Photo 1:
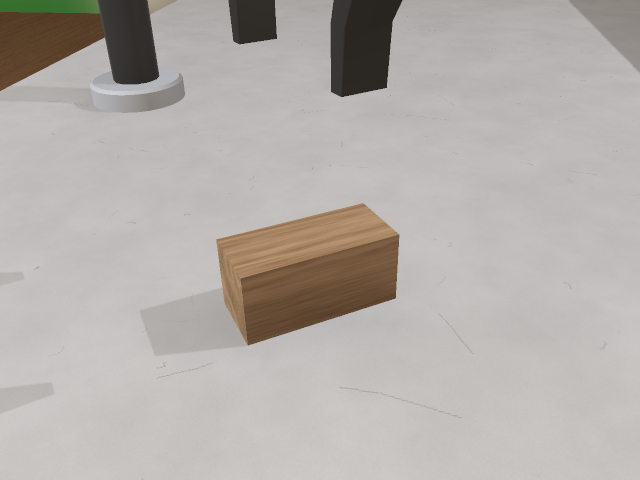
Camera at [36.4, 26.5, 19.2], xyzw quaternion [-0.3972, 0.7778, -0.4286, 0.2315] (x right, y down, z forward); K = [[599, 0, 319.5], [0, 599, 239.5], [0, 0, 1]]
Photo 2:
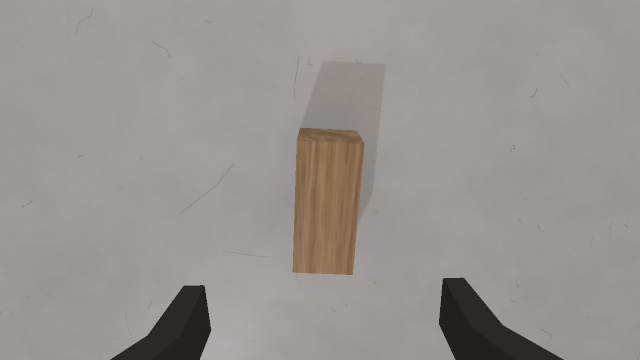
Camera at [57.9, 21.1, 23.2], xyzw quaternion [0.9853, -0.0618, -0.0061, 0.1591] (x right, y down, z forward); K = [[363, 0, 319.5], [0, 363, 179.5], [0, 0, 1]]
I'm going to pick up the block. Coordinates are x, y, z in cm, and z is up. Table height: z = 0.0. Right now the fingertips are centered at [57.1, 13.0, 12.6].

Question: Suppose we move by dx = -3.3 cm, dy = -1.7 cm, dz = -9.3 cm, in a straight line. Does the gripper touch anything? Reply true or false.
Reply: true

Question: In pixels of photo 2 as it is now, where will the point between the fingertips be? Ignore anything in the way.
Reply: [270, 236]

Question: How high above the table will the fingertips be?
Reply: 3.3 cm
